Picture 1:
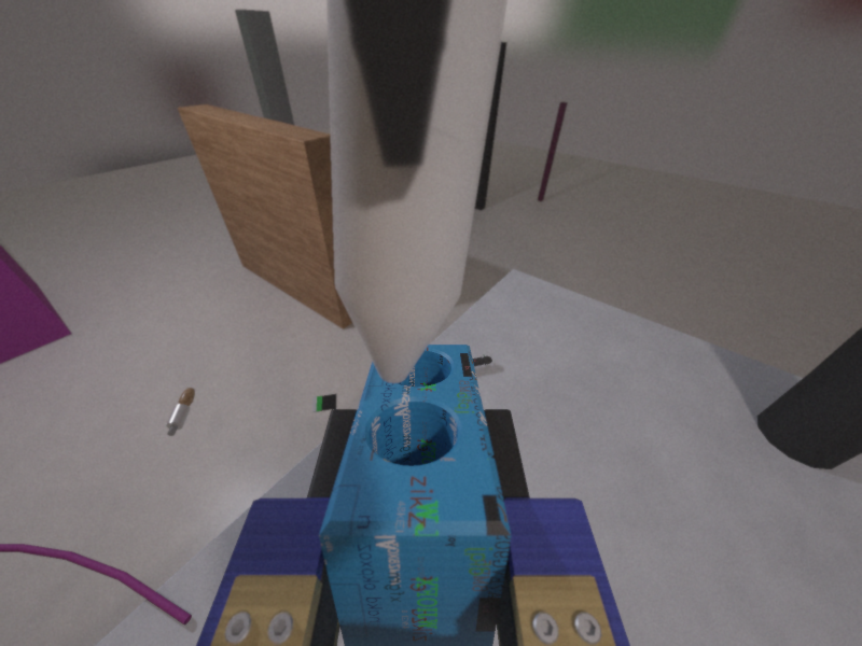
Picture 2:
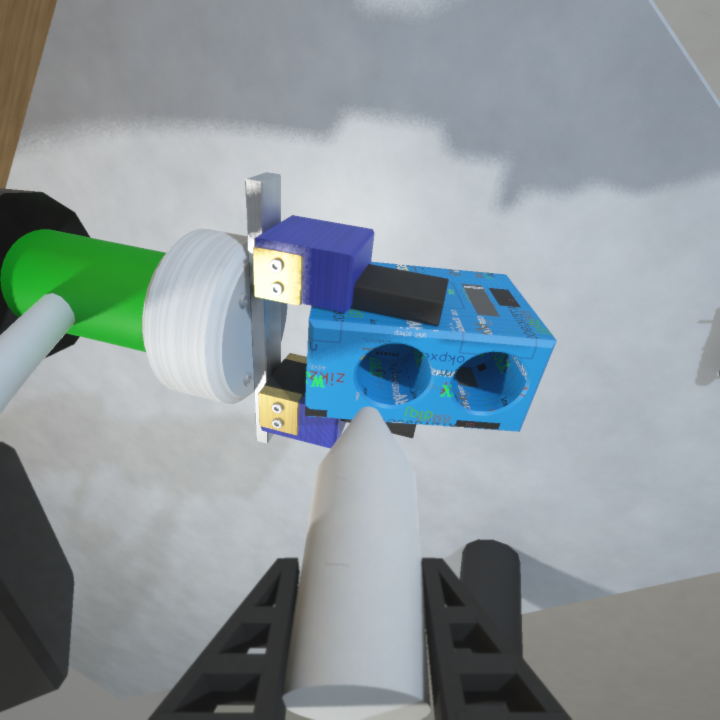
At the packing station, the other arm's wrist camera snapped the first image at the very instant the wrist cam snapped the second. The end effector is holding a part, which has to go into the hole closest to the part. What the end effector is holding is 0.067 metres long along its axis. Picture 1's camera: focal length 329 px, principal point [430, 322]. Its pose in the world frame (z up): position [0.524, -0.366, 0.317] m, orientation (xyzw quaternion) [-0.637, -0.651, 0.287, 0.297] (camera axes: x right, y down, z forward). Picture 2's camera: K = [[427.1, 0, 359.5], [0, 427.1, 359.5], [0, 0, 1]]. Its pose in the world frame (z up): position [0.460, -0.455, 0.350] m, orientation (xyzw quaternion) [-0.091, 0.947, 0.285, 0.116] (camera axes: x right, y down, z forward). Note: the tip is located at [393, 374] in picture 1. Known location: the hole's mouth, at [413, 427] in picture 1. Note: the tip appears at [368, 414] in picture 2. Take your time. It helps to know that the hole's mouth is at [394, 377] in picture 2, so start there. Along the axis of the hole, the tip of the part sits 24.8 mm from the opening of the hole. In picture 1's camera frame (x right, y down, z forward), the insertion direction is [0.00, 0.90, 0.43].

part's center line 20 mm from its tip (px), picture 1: [398, 295]
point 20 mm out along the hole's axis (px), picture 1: [411, 368]
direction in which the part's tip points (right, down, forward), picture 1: [-0.11, 0.88, 0.46]
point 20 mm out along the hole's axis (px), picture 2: [398, 415]
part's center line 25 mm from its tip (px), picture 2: [365, 489]
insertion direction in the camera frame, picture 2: [0.00, -0.55, 0.84]
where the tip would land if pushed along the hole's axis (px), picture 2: [367, 366]
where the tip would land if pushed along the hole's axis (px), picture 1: [398, 453]

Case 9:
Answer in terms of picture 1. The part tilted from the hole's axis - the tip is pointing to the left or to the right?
left

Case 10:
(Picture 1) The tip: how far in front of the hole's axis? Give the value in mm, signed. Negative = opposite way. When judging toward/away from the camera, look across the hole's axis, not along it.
9

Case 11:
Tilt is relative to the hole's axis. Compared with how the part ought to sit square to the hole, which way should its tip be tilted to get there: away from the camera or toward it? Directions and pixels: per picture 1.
Toward it

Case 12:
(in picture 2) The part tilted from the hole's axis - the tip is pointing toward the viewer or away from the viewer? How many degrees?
6 degrees toward

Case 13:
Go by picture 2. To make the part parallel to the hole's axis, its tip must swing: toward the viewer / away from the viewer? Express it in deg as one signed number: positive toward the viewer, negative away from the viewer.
-6
